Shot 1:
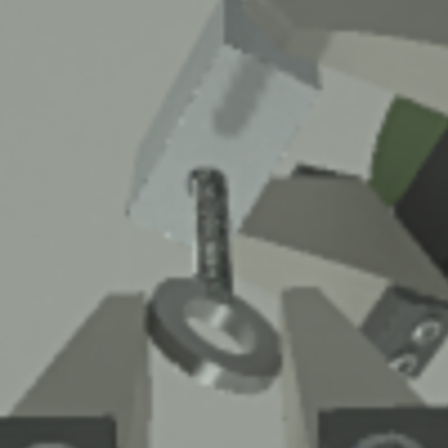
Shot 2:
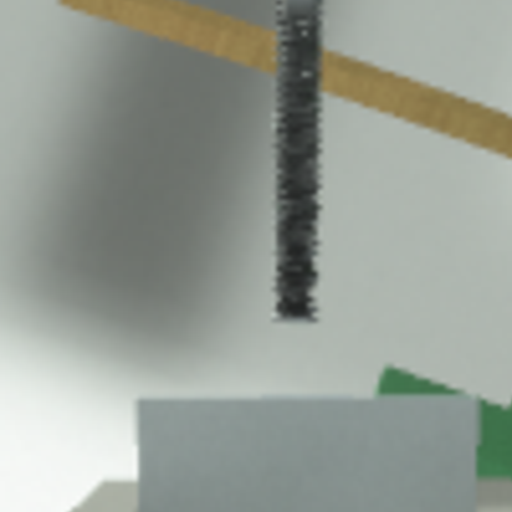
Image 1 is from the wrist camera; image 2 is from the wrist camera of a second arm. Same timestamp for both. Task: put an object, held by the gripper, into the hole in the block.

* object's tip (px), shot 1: [210, 182]
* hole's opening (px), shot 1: [202, 183]
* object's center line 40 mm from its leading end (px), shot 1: [214, 338]
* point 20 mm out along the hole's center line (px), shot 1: [198, 250]
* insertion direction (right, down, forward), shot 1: [0.04, -0.50, 0.86]
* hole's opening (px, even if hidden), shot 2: [253, 397]
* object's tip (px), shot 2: [295, 323]
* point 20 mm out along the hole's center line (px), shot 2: [253, 197]
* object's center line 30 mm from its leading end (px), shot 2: [299, 28]
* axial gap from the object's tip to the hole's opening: 7.4 mm
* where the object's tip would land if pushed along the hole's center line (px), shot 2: [294, 397]
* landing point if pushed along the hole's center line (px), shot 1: [211, 159]

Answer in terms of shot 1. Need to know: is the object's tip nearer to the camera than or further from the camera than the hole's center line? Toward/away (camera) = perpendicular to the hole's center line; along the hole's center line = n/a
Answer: nearer

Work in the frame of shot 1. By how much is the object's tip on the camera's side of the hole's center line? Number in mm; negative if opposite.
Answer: 4.0

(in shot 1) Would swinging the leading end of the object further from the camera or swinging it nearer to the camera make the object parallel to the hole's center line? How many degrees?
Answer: 0.0°

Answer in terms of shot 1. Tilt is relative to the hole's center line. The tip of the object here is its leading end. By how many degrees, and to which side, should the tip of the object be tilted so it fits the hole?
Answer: 2.0° to the right

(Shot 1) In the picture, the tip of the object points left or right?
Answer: left
